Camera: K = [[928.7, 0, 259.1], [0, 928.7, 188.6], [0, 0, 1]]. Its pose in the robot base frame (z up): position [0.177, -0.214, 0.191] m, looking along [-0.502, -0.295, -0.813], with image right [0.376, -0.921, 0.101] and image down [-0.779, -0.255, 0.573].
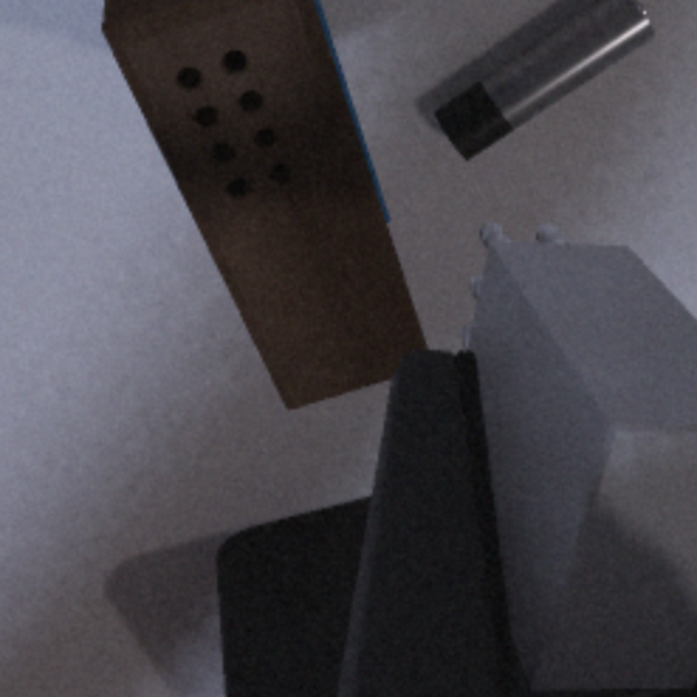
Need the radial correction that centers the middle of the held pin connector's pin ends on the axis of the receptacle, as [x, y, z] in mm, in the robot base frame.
[-4.8, 21.3, 0.0]

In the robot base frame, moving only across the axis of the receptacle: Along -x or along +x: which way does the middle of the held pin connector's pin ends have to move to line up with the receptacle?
-x

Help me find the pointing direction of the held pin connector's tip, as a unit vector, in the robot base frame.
[-0.16, -0.09, -0.98]

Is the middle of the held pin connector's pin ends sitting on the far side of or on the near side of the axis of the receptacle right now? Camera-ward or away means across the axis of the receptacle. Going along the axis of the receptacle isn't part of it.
far side

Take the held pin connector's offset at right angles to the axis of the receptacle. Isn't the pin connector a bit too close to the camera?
No

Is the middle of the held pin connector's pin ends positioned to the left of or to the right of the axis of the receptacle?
right

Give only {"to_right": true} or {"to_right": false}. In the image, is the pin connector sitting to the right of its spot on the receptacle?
{"to_right": true}

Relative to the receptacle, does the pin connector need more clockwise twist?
No.

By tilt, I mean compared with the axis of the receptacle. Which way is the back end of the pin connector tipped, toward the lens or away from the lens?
Toward the lens

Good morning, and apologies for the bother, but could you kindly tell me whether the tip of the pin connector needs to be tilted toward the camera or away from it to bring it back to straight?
Toward

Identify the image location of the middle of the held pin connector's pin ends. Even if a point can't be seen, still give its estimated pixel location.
(502, 309)

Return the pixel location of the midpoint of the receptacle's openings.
(236, 129)

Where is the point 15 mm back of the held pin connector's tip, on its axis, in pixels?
(566, 416)

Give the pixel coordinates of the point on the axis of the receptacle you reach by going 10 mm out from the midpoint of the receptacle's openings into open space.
(245, 180)

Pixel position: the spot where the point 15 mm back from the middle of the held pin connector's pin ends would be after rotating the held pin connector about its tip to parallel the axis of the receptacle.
(564, 442)

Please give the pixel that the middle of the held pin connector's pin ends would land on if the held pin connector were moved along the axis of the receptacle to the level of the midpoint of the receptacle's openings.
(426, 146)
